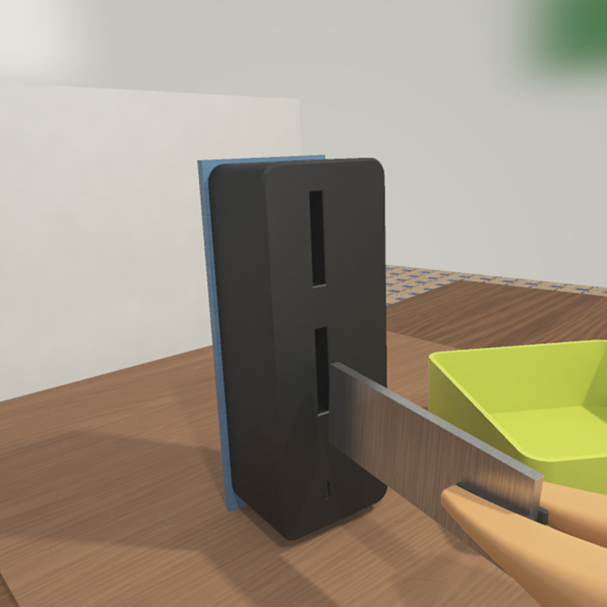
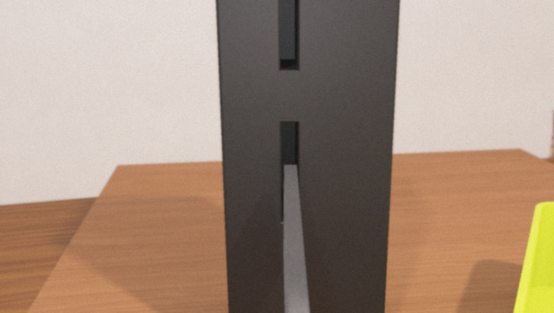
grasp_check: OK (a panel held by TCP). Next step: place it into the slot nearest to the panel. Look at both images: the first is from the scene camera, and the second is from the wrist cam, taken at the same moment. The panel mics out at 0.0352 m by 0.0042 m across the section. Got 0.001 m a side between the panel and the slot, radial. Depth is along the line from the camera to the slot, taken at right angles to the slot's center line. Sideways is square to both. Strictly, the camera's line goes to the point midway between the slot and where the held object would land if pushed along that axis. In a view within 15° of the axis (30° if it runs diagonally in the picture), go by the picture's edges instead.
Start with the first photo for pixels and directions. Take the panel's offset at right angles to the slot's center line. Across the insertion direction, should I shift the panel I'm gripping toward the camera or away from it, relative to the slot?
I should shift it toward the camera.
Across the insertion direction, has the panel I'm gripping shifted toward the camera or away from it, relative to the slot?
It has shifted away from the camera.
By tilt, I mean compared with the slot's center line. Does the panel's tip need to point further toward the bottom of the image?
Yes
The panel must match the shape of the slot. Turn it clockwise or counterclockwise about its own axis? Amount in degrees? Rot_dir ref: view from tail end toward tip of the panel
0.7° counterclockwise
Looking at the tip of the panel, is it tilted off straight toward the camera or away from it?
Toward
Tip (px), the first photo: (332, 402)
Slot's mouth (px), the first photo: (323, 371)
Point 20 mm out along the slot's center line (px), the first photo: (353, 384)
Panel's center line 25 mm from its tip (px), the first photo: (372, 427)
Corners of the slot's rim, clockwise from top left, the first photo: (315, 329), (327, 327), (330, 410), (318, 414)
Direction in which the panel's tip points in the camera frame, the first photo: [-0.56, -0.26, 0.78]
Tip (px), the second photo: (289, 211)
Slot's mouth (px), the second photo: (289, 173)
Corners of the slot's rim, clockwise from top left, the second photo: (280, 122), (298, 122), (298, 222), (281, 222)
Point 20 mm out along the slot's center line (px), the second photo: (291, 193)
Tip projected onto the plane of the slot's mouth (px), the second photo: (289, 204)
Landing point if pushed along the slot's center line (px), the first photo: (323, 397)
